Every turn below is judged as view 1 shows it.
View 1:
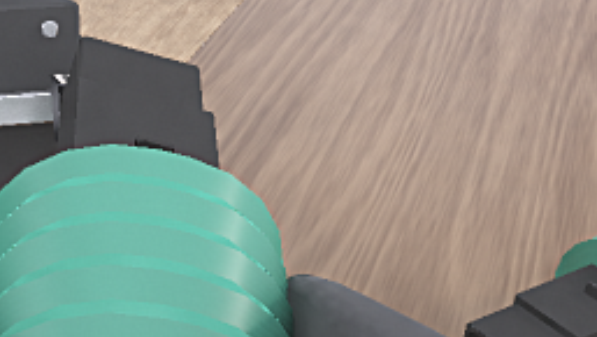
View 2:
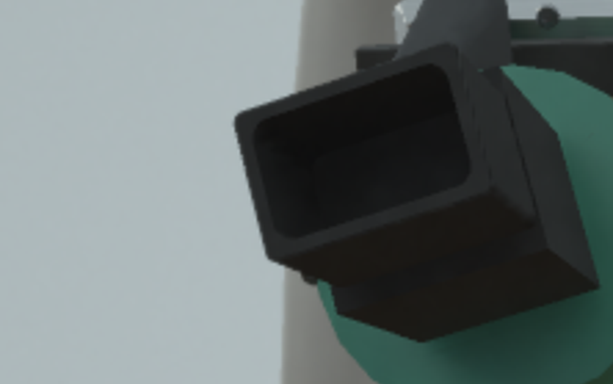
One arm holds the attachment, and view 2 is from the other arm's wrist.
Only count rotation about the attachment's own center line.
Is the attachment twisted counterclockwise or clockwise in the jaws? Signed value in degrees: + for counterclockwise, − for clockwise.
-17
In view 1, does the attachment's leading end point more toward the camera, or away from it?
Away
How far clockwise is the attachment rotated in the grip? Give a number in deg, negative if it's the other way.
17
